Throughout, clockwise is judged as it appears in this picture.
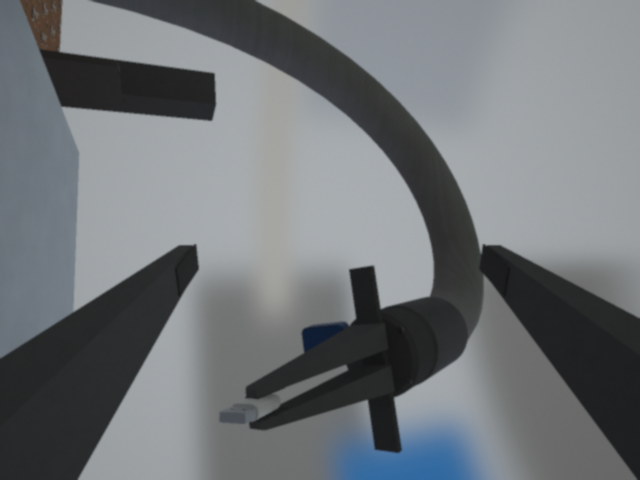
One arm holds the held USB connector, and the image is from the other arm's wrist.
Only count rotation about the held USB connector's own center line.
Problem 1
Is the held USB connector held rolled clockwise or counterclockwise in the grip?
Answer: clockwise
